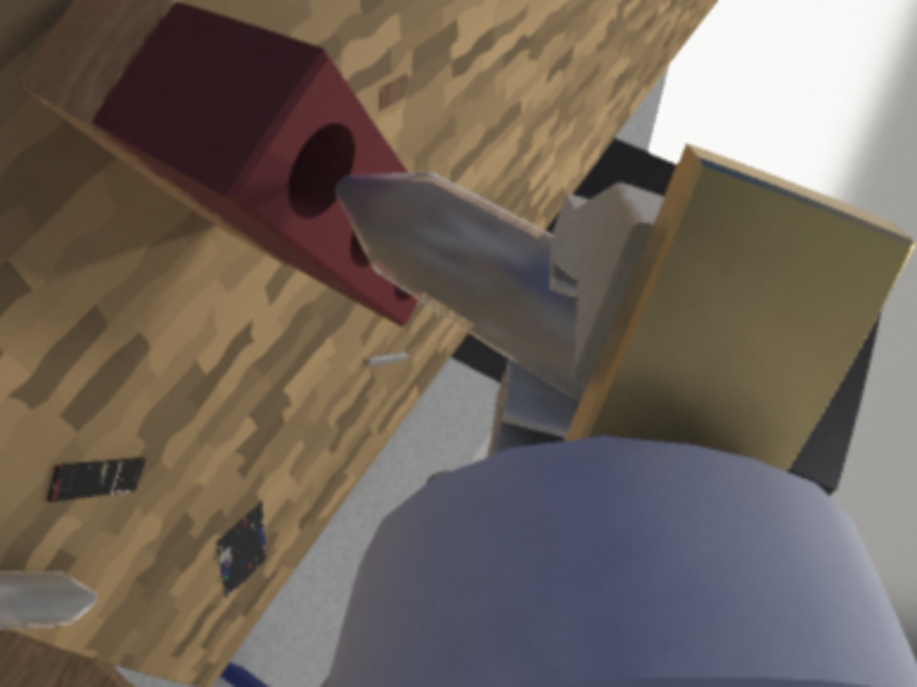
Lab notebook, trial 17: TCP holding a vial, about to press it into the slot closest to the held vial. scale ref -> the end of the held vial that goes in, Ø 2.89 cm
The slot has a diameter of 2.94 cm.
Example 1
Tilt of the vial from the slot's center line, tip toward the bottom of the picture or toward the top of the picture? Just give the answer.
Up
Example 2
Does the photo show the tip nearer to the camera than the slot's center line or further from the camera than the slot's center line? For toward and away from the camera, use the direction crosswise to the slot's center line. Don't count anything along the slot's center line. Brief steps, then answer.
Tip at [345, 187], slot at [322, 171]
Gap along the axis ≈ 11.6 mm
Pushed straight in, it lands at [314, 172]
Its miss has a component of 6.7 px nearer to the camera
Scale that way ≈ 1.96 px/mm
Offset = 6.7 / 1.96 = 3.4 mm
Answer: Nearer
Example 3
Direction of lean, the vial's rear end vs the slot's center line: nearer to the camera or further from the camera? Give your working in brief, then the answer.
If it were straight, the vial would be seen about 58° from end-on
It's seen about 47° from end-on
Its rear end leans 58 - 47 = 11° nearer to the camera, so its tip points further from the camera
Answer: Nearer
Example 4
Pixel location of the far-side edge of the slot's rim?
[347, 182]
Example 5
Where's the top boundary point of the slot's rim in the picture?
[345, 125]
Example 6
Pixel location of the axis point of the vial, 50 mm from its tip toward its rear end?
[482, 267]
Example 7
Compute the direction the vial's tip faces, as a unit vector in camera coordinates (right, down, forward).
[-0.79, -0.45, 0.41]
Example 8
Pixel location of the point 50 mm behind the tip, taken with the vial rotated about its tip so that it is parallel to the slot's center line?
[502, 261]
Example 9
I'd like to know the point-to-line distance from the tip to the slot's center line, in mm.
3.7 mm
